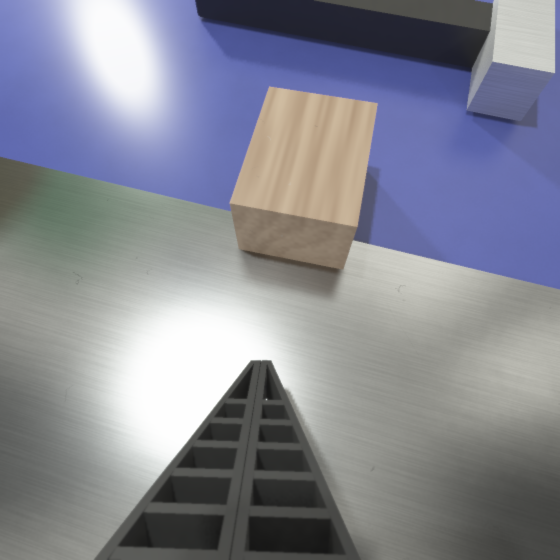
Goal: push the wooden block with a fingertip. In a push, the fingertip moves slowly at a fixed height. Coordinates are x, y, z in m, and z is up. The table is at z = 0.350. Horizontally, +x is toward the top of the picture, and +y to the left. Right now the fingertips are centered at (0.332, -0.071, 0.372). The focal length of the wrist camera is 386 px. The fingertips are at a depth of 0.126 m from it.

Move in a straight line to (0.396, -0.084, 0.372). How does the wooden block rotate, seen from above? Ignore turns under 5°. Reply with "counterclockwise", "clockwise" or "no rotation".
no rotation
